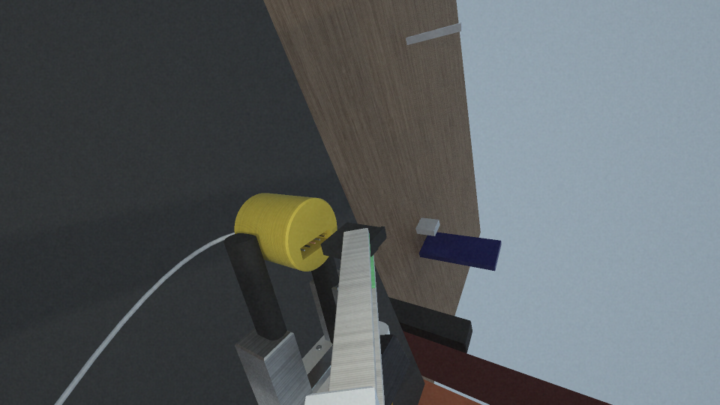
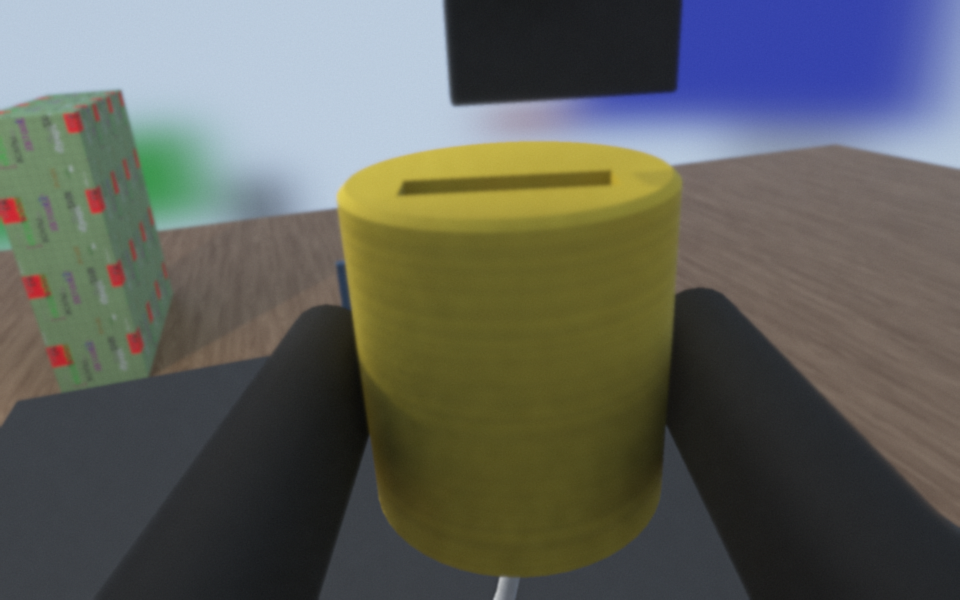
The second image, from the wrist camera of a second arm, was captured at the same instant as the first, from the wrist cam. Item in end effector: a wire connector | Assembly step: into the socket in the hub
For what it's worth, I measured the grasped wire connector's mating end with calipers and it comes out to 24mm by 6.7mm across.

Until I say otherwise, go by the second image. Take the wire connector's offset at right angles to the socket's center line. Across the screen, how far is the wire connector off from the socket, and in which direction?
5.9 mm to the right

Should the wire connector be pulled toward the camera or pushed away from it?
pulled

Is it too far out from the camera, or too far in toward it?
Too far out from the camera, 2.5 mm.

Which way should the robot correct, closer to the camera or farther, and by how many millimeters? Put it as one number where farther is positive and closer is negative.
-2.5 mm
